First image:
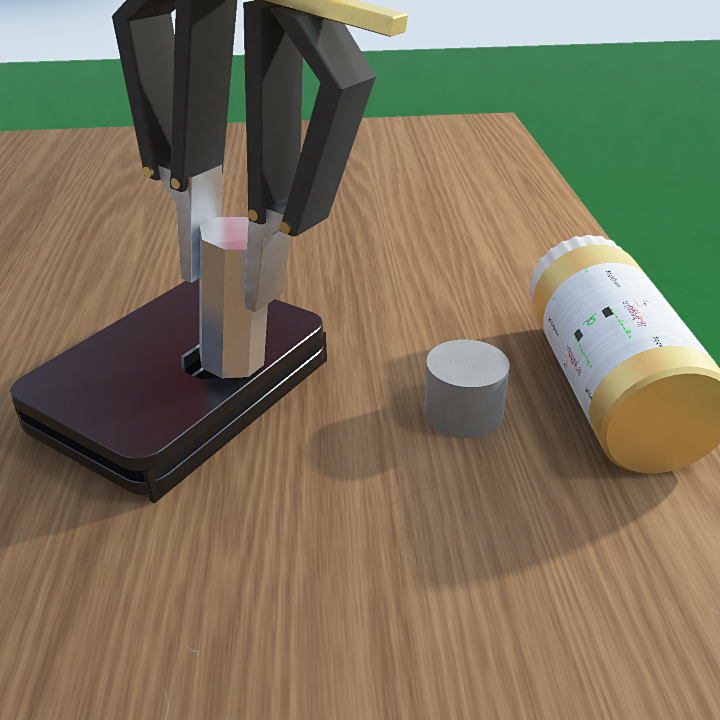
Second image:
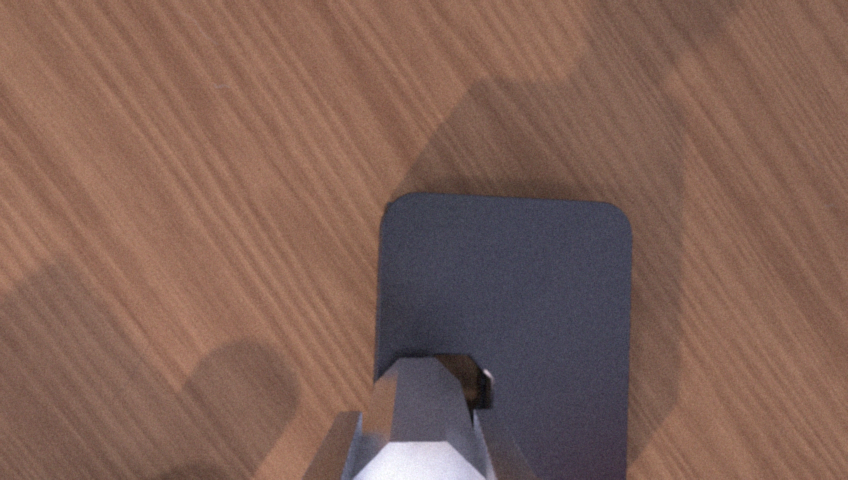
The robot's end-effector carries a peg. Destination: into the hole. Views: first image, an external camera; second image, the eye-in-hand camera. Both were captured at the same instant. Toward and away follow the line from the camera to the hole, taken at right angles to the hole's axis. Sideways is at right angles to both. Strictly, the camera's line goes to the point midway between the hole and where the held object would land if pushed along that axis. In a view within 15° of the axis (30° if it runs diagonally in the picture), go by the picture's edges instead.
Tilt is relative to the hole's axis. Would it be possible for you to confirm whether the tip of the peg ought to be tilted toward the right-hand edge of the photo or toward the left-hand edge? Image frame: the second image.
It ought to be tilted toward the left-hand edge.
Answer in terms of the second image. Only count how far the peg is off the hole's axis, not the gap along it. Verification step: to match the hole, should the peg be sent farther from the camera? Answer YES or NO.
YES
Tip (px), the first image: [231, 358]
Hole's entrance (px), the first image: [213, 359]
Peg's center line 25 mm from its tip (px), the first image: [233, 314]
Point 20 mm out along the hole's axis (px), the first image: [208, 324]
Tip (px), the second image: [417, 400]
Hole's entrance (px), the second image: [451, 396]
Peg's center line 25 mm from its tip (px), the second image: [418, 429]
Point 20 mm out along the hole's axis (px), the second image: [463, 414]
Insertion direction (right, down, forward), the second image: [-0.14, 0.02, 0.99]
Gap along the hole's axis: 5.7 mm
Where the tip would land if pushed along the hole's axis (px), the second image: [415, 395]
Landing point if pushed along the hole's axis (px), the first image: [233, 368]
